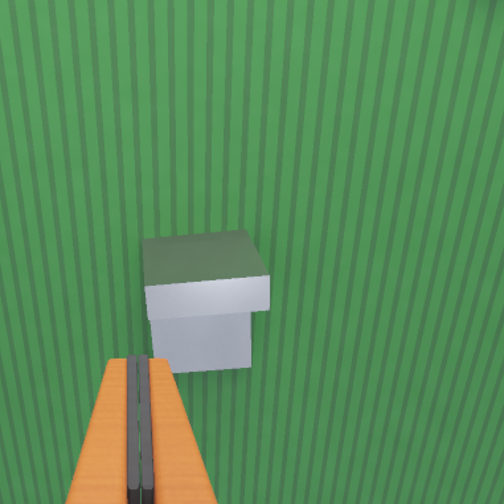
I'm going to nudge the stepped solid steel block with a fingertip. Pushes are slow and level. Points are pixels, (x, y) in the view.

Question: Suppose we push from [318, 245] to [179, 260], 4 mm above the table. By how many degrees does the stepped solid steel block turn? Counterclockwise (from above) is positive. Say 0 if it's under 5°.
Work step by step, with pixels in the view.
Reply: In the view, it goes mostly left.
The center of mass is at [200, 292]. Projected to the push's height, it's at [197, 281].
The push's line passes above the center of mass.
Pushing left, above the center of mass, turns it counterclockwise.
Answer: 33
